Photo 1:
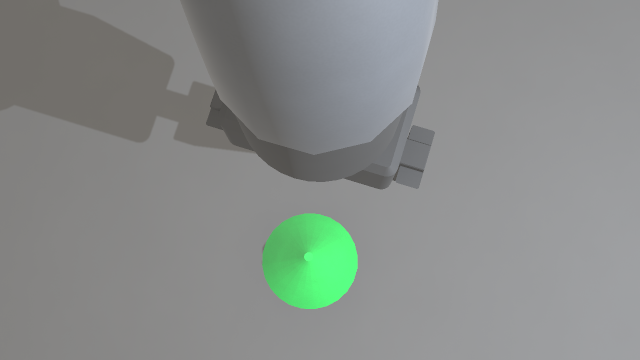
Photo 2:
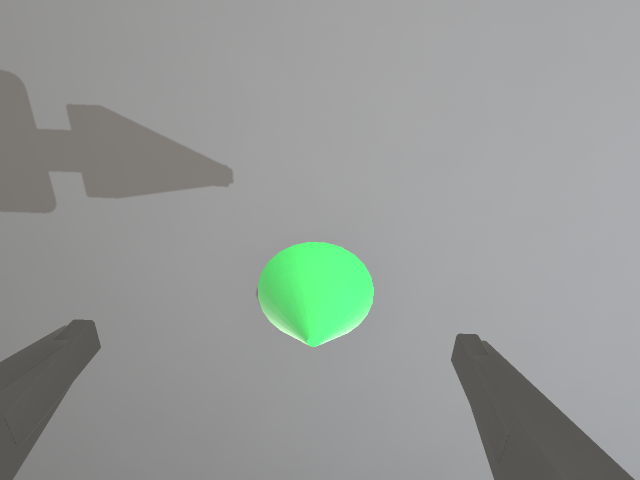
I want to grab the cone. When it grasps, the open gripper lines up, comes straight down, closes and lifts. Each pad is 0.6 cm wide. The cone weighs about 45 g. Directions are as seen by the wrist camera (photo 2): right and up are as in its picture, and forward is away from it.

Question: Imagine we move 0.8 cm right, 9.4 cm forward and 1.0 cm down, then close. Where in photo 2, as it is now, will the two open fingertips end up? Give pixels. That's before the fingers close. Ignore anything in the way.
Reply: (226, 305) and (400, 311)

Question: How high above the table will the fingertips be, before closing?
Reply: 2.6 cm

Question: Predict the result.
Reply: It slips out of the fingers as they lift.

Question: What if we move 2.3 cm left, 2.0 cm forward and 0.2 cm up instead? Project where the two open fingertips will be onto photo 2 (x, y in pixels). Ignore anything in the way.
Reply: (60, 311) and (351, 321)

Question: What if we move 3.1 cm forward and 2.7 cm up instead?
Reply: (155, 228) and (419, 237)

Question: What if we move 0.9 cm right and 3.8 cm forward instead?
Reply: (188, 306) and (439, 315)

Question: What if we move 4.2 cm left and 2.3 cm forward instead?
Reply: (3, 315) and (286, 325)

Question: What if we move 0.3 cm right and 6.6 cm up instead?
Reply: (110, 63) and (464, 76)

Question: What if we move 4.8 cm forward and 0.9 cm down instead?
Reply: (176, 325) and (406, 334)

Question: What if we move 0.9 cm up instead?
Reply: (98, 296) and (452, 309)
